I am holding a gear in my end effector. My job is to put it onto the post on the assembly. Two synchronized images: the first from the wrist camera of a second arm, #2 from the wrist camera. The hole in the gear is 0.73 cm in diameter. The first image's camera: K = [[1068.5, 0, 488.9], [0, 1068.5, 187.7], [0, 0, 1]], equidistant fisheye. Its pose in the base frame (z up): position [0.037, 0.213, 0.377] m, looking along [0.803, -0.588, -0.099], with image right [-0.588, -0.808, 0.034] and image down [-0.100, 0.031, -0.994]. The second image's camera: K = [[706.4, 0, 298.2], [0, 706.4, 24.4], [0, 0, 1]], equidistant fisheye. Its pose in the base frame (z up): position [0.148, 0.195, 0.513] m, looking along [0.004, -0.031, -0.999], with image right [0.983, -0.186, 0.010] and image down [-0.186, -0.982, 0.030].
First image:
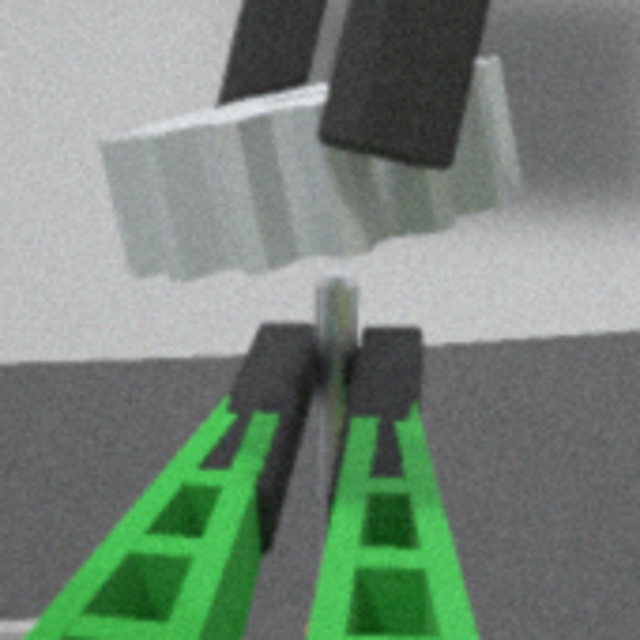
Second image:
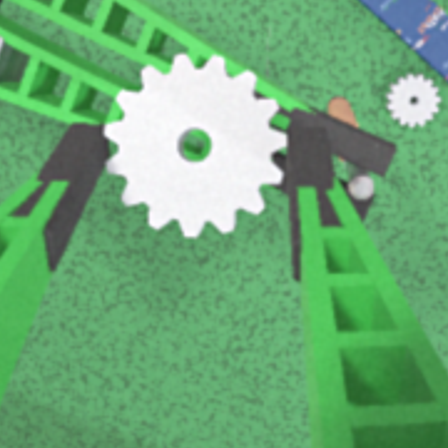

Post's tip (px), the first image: (336, 274)
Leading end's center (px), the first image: (323, 223)
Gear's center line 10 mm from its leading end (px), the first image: (300, 115)
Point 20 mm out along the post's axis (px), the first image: (338, 117)
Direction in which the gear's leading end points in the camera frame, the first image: [0.18, 0.97, 0.16]
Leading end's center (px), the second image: (199, 146)
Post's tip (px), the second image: (362, 189)
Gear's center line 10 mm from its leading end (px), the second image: (195, 145)
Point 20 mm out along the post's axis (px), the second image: (368, 212)
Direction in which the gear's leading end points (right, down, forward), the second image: [-0.05, 0.19, 0.98]
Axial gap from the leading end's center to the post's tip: 13.1 mm
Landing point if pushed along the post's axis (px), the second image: (208, 136)
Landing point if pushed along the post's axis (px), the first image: (323, 361)

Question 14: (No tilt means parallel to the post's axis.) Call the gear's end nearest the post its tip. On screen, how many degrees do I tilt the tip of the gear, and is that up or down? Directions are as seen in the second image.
11.7°, up

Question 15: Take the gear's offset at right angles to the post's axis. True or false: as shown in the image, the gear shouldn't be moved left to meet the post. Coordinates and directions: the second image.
True

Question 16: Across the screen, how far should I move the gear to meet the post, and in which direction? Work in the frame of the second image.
35.8 mm to the right

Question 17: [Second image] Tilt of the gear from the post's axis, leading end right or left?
Left

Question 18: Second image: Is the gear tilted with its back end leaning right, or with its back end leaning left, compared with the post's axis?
Right

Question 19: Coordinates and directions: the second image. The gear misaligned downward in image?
No

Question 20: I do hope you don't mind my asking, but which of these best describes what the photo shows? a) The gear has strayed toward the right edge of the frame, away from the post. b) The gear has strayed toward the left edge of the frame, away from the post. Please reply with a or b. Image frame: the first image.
b
